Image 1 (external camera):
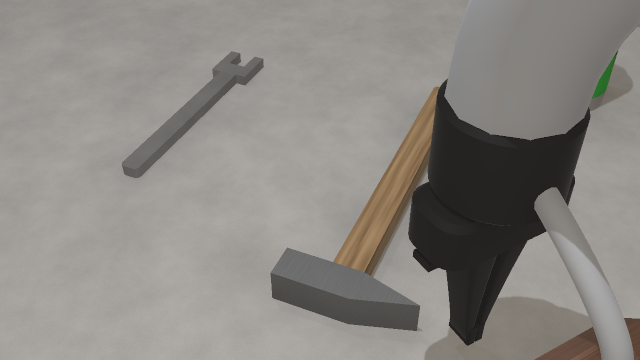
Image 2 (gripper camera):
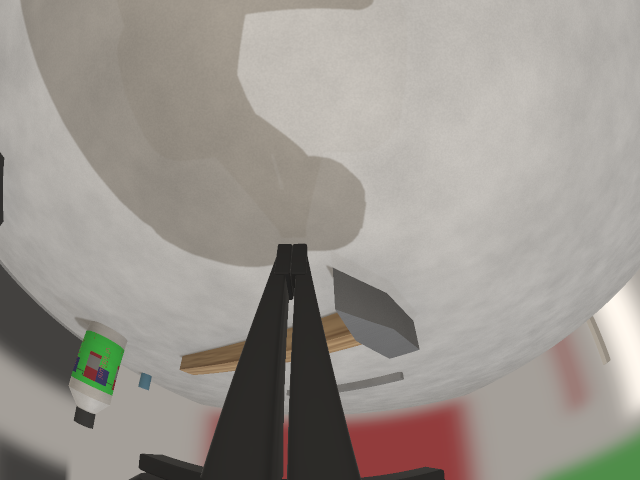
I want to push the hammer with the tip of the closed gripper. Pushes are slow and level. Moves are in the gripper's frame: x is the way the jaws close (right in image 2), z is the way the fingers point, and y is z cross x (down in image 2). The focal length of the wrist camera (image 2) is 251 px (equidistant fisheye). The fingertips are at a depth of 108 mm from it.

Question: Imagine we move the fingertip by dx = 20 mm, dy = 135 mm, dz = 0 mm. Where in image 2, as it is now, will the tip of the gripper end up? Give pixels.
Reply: (329, 357)

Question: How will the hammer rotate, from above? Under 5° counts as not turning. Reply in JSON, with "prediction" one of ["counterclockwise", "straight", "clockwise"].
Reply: {"prediction": "counterclockwise"}
